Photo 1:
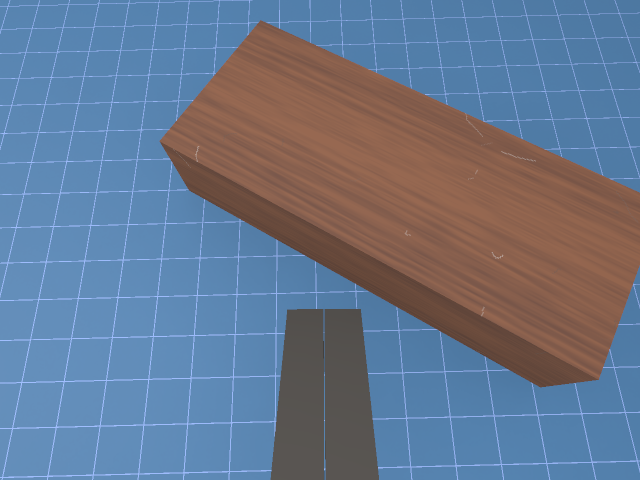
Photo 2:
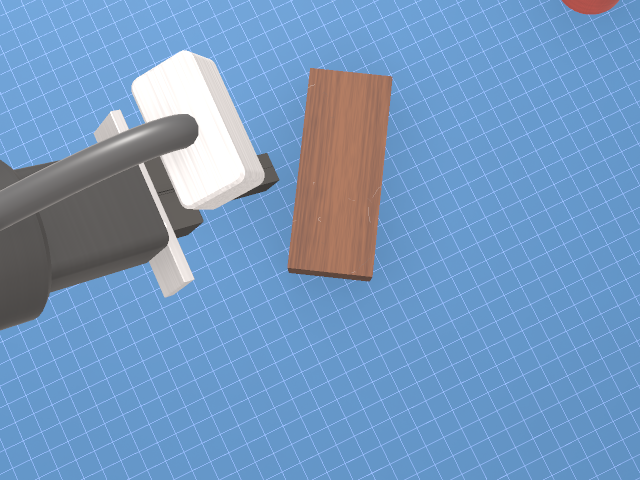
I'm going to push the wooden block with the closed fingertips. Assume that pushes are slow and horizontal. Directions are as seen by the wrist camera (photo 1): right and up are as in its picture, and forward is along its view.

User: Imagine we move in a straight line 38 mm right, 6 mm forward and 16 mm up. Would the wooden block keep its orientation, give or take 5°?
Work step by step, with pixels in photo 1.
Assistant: The push goes from (324, 333) to (479, 262).
In photo 1, it goes mostly right.
The center of mass is at (394, 195).
The push's line passes below the center of mass.
Pushing right, below the center of mass, turns it counterclockwise.
Answer: No

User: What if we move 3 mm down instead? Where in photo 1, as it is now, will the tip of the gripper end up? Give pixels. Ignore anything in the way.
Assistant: (324, 344)

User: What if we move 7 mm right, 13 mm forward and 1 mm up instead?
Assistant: (350, 317)

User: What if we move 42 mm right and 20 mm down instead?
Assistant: (504, 418)

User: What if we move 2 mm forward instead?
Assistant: (324, 331)
